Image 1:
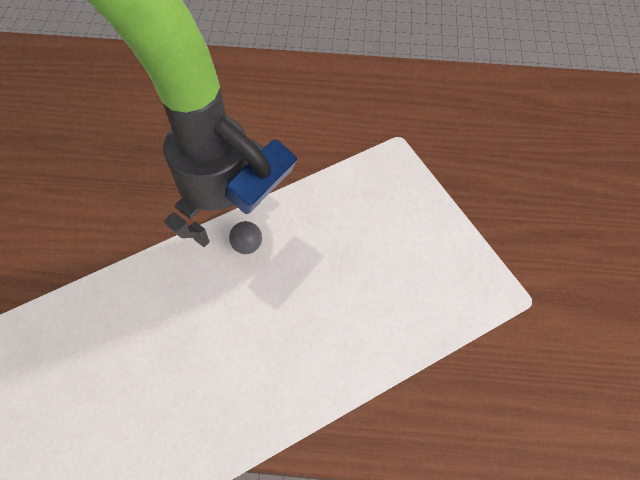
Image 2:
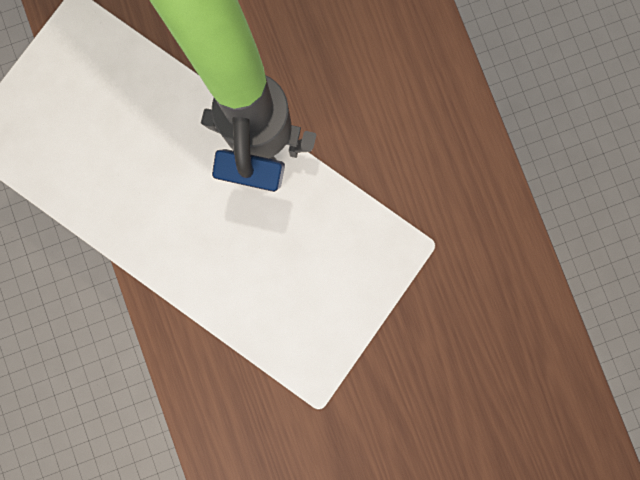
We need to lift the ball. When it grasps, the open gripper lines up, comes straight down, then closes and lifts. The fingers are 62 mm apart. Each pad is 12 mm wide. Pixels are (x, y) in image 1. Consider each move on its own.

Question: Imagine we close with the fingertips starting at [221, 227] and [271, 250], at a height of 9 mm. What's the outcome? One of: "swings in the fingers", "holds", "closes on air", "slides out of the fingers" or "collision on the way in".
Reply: holds

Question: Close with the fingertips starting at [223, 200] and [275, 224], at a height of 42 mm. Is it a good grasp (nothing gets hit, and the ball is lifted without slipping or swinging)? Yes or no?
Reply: No

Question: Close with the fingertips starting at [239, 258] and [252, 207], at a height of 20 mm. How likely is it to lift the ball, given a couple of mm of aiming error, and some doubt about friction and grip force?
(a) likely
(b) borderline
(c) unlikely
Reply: a

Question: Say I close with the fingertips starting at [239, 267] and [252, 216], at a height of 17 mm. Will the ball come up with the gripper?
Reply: Yes.

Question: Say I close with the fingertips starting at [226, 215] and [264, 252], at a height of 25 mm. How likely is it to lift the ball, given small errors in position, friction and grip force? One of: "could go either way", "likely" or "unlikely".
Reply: could go either way

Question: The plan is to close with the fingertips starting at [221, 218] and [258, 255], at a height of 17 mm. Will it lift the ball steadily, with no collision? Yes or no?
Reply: Yes
